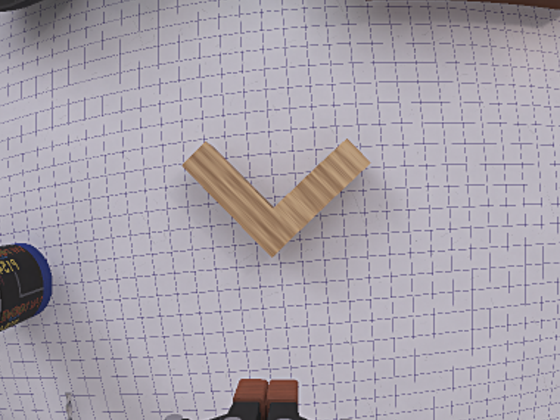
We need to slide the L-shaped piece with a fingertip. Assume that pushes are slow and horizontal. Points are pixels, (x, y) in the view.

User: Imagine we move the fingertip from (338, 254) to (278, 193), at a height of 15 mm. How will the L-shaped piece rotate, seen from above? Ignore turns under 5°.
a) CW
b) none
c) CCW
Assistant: b
